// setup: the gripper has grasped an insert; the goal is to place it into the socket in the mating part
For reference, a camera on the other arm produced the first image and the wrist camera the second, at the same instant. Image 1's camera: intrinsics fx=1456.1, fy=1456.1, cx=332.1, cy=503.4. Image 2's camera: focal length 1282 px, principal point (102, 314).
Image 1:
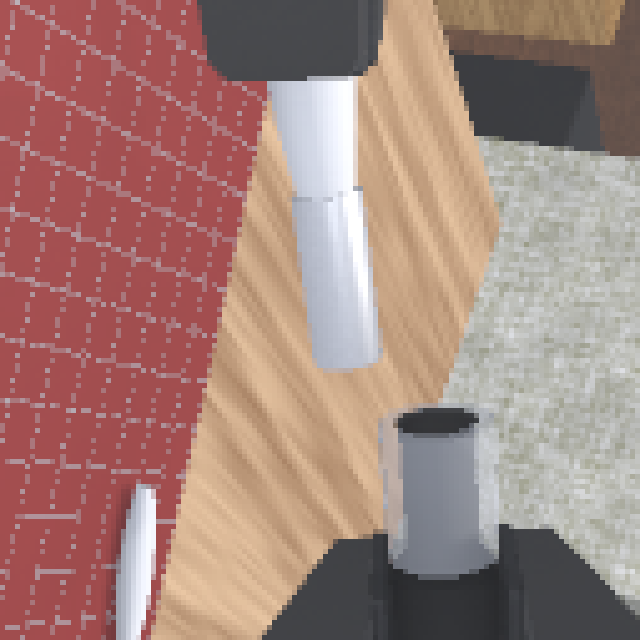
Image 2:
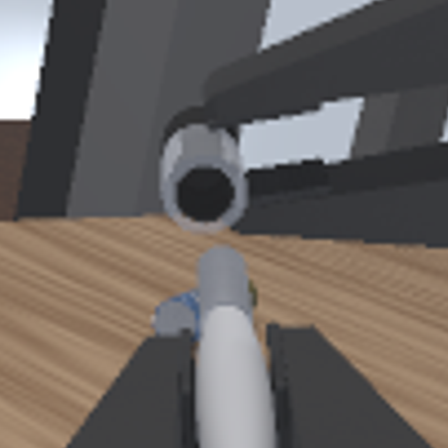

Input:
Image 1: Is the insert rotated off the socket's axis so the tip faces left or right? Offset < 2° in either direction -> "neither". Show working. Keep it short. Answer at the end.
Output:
Tip at (348, 360)
20 mm back along its center line: (320, 151)
If it were straight, that would be at (331, 150)
The difference has a component of 10.9 px left
At about 10.94 px/mm, that's 10.9 / 10.94 = 1.0 mm
Its tail end leans asin(1.0 / 20) = 3° that way, so its tip points right
=> Right
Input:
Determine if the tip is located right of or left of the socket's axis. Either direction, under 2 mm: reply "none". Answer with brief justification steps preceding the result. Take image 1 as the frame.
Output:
Tip at (348, 360), socket at (436, 421)
Gap along the axis ≈ 7.0 mm
Pushed straight in, it lands at (354, 428)
Its miss has a component of 82.2 px left
Scale that way ≈ 10.18 px/mm
Offset = 82.2 / 10.18 = 8.1 mm
=> Left
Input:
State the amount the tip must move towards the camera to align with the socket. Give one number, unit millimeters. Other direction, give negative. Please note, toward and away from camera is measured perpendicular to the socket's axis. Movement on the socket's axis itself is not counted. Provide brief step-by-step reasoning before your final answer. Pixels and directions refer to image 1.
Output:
Image 1: tip at (348, 360), socket at (436, 421)
Image 2: tip at (221, 267), socket at (204, 194)
Let g be the gap along the axis, d the offset away from image 1's camera, and s the offset to the right in image 1
s ≈ -8.1 mm
In image 1 it looks 6.4 mm out along the axis: 0.94 g + 0.34 d + 0.01 s = 6.4
In image 2 it looks 1.3 mm across the axis (right is positive): -0.99 d - 0.1 s = 1.3
Solving: g = 7.1 mm, d = -0.5 mm
=> -0.5
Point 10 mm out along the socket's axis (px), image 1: (430, 323)
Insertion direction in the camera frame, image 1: [0.08, 0.92, 0.38]
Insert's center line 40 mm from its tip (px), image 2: (236, 430)
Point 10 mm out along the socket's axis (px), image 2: (207, 220)
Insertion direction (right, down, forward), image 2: [0.04, -0.42, 0.91]
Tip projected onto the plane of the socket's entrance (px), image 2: (219, 247)
